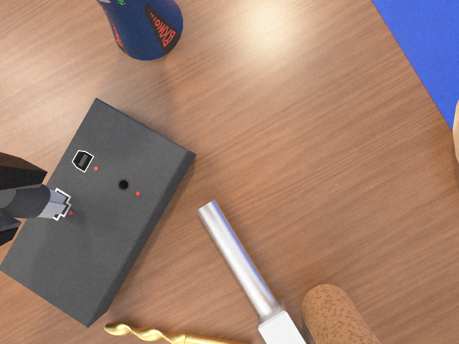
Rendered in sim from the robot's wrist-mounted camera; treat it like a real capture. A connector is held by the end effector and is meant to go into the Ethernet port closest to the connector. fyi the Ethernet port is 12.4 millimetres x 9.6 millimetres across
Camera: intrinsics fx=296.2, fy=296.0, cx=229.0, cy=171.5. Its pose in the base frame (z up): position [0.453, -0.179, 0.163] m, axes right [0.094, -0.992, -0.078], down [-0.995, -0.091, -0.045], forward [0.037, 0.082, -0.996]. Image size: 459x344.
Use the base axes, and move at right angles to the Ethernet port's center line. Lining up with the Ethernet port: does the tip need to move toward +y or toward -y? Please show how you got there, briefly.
Move toward the bottom of the picture ≈ -0.1 mm, along [-0.98, -0.19, 0.00]
Move further from the camera ≈ 2.2 mm, along [-0.19, 0.98, 0.00]
y: -0.1 × -0.19 + 2.2 × 0.98 = 2.2 mm
=> +y
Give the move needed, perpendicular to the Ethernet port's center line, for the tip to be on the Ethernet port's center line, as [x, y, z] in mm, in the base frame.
[-0.4, 2.2, 0.0]
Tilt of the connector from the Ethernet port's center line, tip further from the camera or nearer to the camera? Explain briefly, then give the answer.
Tip at (54, 204)
30 mm back along its center line: (10, 196)
If it were straight, that would be at (2, 209)
The difference has a component of 8.2 px nearer to the camera
At about 2.44 px/mm, that's 8.2 / 2.44 = 3.4 mm
Its rear end leans asin(3.4 / 30) = 7° that way, so its tip points further from the camera
=> Further
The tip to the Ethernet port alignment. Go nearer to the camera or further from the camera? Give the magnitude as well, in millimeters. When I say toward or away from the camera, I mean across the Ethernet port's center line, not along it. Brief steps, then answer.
Tip at (54, 204), Ethernet port at (57, 204)
Gap along the axis ≈ 5.4 mm
Pushed straight in, it lands at (61, 204)
Its miss has a component of 4.3 px nearer to the camera
Scale that way ≈ 1.89 px/mm
Offset = 4.3 / 1.89 = 2.3 mm
=> Further, 2.3 mm
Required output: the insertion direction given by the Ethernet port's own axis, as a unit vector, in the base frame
[0.00, 0.00, -1.00]
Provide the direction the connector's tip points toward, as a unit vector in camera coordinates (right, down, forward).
[-0.02, 0.21, 0.98]
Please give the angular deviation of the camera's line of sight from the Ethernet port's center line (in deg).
35 degrees
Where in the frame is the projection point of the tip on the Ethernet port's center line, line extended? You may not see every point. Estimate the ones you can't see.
(49, 205)
